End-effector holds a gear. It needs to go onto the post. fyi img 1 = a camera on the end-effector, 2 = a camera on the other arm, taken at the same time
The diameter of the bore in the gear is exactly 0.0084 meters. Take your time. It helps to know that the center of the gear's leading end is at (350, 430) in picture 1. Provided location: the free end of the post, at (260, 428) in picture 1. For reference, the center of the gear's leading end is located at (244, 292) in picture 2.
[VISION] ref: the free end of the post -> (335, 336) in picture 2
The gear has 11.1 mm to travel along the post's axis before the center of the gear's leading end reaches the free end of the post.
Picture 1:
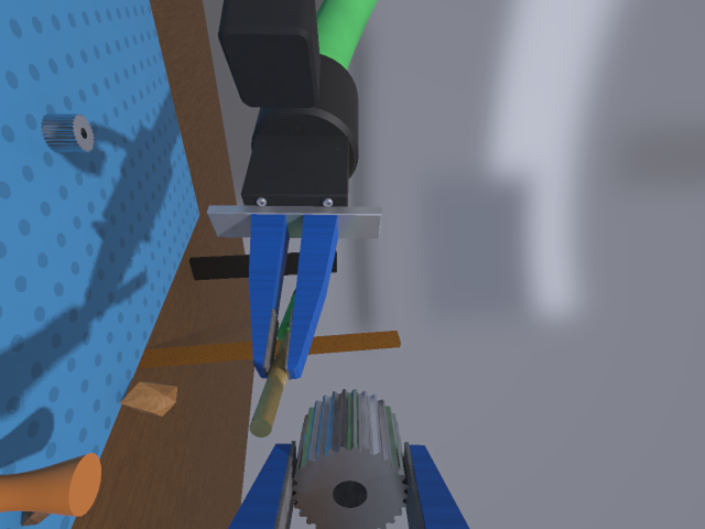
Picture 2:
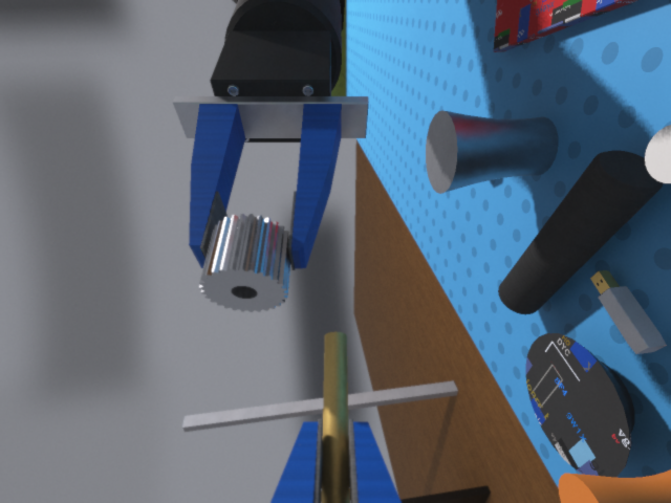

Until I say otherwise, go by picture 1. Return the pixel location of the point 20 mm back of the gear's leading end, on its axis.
(350, 488)
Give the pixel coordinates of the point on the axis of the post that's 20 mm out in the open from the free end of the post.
(243, 479)
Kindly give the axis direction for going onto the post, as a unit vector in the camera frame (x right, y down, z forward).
[0.00, -0.29, 0.96]
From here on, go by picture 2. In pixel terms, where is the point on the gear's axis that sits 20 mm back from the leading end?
(252, 243)
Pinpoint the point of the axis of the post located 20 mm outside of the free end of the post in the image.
(335, 283)
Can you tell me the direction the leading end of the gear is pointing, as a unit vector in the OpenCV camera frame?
[0.00, 0.81, -0.59]
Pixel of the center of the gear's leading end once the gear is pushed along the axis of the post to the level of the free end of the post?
(238, 324)
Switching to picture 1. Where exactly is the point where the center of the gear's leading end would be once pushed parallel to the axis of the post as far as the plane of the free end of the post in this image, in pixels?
(350, 405)
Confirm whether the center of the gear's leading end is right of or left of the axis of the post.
right
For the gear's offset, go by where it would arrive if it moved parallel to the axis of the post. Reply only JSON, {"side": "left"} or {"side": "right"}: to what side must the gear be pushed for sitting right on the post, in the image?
{"side": "left"}
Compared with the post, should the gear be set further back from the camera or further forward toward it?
Further back
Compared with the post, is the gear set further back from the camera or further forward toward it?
Further forward
